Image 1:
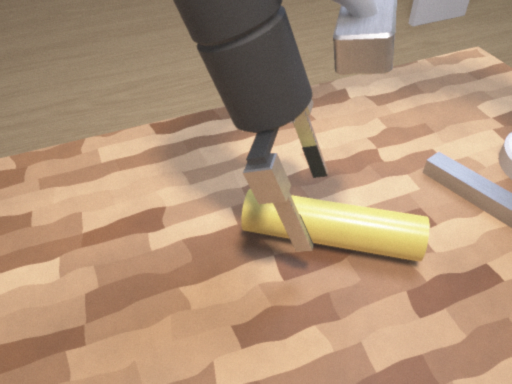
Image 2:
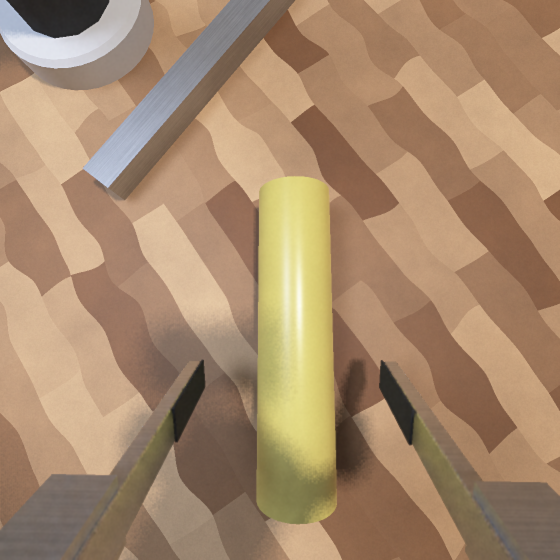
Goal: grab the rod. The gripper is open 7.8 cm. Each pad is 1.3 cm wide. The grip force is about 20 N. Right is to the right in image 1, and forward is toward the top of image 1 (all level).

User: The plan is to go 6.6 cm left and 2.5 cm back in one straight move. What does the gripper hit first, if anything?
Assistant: The rod
